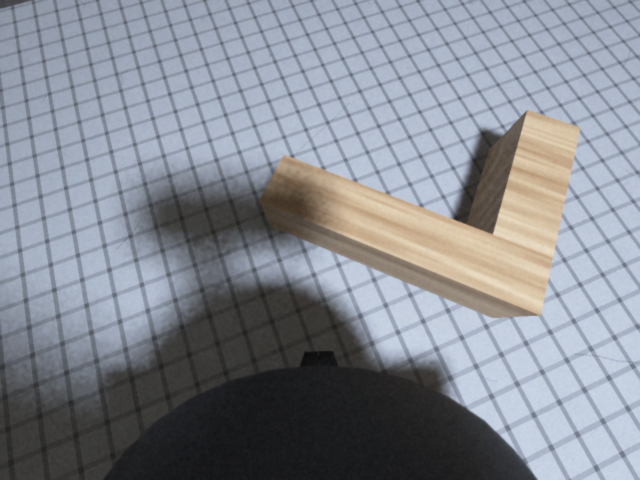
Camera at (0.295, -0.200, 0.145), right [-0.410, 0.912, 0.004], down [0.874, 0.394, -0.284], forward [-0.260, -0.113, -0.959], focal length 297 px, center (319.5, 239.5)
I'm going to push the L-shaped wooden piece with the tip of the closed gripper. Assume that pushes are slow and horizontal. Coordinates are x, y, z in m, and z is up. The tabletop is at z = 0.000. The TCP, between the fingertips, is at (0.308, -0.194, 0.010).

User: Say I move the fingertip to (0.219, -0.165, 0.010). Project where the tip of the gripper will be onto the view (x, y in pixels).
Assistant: (449, 210)

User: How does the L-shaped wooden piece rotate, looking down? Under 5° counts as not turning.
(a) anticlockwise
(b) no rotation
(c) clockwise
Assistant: b

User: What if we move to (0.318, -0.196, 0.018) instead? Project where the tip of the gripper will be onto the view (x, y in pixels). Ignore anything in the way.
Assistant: (304, 388)

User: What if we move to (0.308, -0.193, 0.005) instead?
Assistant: (321, 363)
